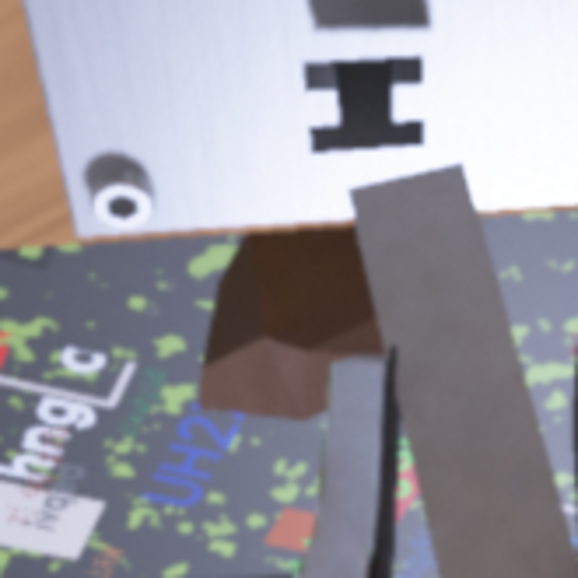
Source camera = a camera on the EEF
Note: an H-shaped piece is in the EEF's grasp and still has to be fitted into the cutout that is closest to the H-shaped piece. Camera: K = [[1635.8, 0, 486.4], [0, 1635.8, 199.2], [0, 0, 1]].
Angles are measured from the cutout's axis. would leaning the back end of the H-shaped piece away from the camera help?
no
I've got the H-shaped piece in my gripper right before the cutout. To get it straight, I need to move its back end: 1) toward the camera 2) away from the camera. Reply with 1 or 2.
1
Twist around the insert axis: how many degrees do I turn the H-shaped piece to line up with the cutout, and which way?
6°, clockwise
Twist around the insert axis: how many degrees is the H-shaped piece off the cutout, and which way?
6°, counterclockwise
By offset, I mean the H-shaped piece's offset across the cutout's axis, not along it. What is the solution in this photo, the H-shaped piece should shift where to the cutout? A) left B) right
A
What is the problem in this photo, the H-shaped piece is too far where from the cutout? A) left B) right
B
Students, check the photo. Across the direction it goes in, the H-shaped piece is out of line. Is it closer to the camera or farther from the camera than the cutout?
Farther
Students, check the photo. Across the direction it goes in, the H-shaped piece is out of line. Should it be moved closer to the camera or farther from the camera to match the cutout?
Closer
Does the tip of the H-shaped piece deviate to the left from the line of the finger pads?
yes
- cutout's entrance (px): (365, 105)
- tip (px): (410, 204)
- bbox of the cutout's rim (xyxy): [303, 55, 425, 153]
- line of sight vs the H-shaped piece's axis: 57 degrees
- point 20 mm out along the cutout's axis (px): (376, 251)
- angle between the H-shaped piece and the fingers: 20 degrees
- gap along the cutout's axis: 11.6 mm
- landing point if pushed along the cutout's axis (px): (402, 123)
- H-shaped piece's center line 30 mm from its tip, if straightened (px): (436, 466)
